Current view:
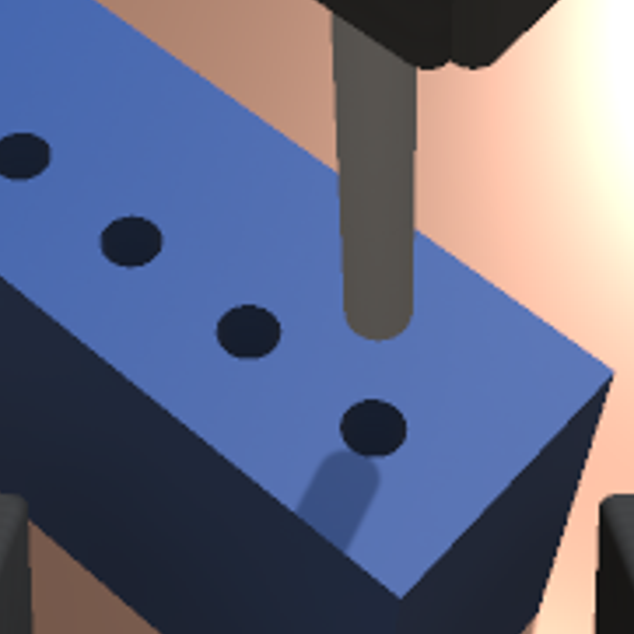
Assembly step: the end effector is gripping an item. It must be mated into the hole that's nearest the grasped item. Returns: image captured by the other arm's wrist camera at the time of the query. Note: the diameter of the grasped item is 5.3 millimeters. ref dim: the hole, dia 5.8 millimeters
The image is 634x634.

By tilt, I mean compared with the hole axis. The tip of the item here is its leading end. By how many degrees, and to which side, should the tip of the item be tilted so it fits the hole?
3.6° to the left
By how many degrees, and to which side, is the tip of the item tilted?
3.6° to the right
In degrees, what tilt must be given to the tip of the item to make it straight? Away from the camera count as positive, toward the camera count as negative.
-5.5°
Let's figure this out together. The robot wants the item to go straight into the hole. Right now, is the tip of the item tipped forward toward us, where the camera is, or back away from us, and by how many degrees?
Back away from us, 5.5 degrees.
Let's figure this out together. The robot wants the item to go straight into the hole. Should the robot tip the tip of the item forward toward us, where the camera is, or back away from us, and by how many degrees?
Forward toward us, 5.5 degrees.
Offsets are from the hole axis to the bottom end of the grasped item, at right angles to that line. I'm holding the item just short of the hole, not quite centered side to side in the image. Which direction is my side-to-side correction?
Rightward.
